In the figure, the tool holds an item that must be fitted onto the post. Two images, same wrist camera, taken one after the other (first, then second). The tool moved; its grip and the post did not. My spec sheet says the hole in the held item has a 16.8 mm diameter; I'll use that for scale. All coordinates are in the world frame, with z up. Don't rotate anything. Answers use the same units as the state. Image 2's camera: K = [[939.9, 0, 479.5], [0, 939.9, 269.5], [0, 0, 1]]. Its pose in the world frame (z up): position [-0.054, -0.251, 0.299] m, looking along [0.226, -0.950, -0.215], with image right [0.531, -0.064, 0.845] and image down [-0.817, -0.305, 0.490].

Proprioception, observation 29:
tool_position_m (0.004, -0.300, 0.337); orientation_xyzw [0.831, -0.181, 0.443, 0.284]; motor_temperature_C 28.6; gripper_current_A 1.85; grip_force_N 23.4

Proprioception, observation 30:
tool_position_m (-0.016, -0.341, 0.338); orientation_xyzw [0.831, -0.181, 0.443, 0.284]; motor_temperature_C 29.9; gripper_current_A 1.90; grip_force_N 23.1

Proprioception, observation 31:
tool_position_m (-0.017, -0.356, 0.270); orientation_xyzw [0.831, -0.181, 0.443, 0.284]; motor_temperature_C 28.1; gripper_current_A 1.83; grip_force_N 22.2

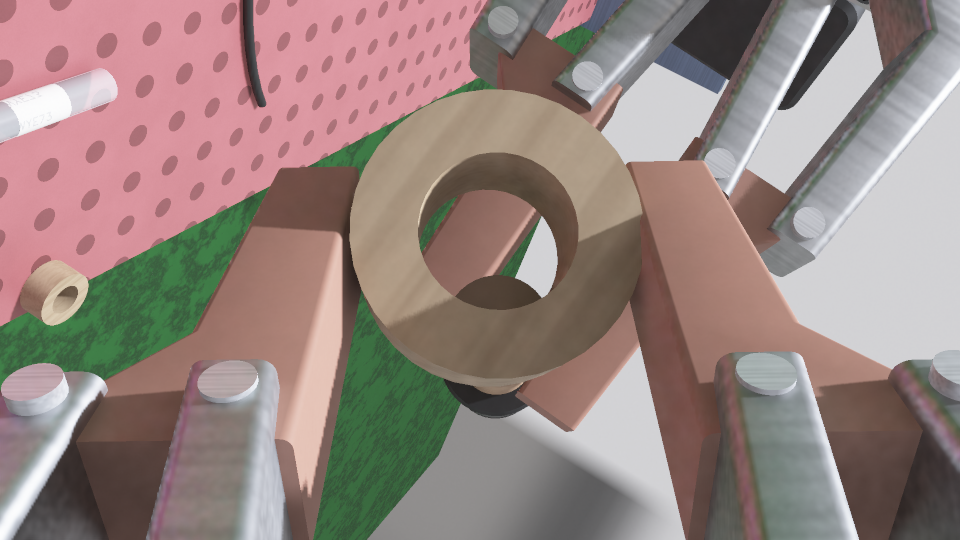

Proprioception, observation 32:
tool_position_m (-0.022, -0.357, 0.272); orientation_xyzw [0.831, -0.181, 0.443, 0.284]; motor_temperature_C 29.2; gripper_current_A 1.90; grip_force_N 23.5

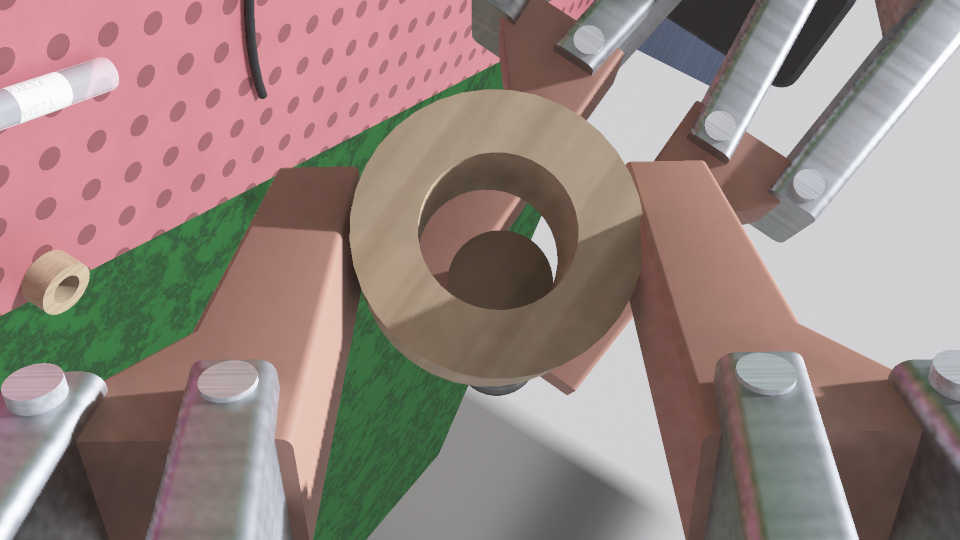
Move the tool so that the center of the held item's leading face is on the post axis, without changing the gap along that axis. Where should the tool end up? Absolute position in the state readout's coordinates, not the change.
(-0.024, -0.357, 0.275)
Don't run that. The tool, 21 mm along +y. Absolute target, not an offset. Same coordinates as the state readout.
(-0.022, -0.336, 0.272)
